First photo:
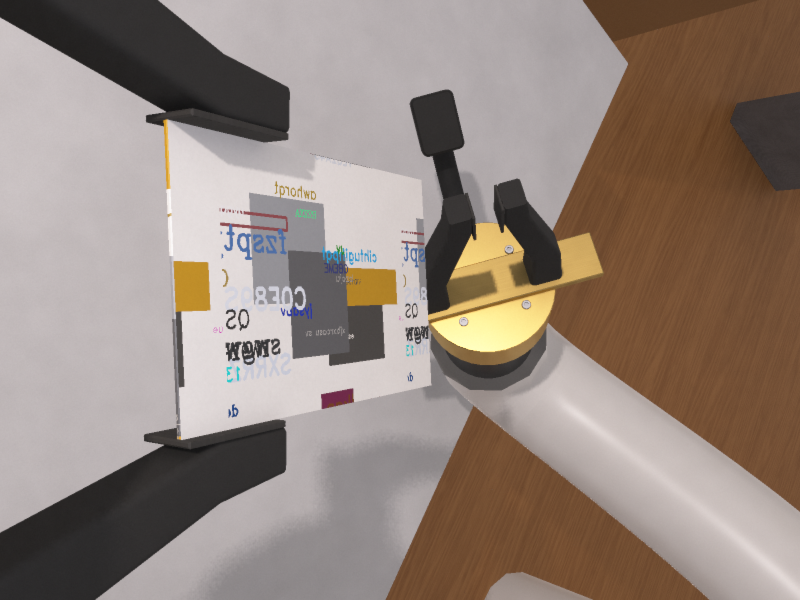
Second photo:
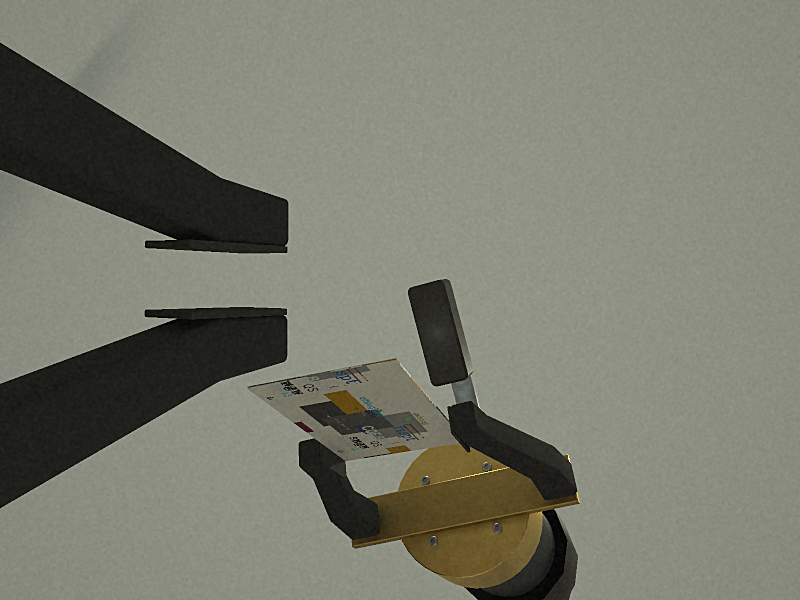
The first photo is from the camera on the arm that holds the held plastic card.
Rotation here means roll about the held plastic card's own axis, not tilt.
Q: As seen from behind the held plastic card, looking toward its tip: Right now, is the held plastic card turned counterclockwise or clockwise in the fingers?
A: Counterclockwise
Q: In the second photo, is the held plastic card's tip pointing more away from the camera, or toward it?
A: Toward
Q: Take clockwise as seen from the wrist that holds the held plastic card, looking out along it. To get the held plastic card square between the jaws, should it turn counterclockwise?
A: No
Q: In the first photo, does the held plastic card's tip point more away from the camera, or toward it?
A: Away
